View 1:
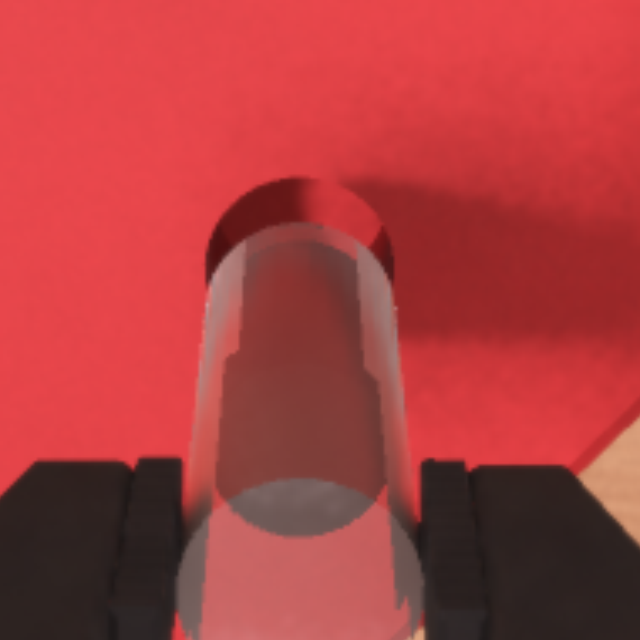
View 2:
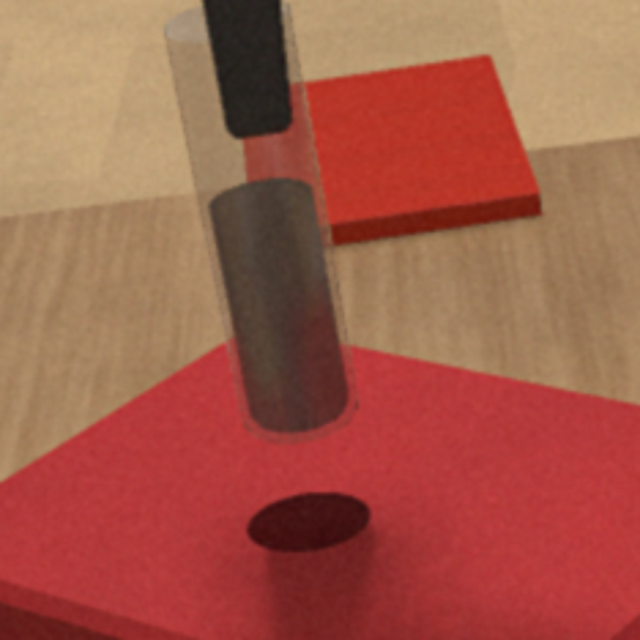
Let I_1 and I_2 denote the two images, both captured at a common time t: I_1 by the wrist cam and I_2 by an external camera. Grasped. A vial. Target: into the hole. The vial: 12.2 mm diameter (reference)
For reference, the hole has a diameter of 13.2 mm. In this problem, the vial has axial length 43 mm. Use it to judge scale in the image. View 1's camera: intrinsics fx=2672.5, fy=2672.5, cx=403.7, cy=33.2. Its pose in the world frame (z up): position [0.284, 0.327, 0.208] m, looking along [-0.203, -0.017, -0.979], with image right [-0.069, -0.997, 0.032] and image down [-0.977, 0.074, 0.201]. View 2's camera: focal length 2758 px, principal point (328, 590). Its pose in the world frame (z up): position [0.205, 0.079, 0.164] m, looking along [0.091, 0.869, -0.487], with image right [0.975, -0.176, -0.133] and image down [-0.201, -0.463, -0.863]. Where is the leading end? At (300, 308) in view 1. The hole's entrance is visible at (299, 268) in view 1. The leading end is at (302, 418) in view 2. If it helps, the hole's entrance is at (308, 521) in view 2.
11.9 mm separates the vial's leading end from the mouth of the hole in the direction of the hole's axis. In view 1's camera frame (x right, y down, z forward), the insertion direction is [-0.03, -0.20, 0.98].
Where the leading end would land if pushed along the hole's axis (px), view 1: (301, 256)
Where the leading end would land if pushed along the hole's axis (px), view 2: (317, 520)
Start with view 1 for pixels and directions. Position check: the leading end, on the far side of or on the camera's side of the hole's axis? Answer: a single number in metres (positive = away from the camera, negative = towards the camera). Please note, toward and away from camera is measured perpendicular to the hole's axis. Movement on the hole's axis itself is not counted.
-0.0009
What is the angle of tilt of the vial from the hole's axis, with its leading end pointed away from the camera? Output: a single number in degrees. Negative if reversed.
-2
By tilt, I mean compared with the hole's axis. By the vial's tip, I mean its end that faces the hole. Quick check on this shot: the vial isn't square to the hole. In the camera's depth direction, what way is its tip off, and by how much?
Toward the camera, 2°
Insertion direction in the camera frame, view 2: [0.13, 0.86, 0.49]
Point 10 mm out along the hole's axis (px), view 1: (298, 312)
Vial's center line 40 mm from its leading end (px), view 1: (300, 570)
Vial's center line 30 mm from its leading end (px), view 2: (250, 144)
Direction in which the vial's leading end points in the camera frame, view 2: [0.16, 0.85, 0.49]
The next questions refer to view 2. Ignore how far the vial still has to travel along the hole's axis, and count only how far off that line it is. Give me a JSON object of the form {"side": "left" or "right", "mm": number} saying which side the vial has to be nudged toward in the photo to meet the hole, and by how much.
{"side": "left", "mm": 0.9}
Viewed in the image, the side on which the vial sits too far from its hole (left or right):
Right
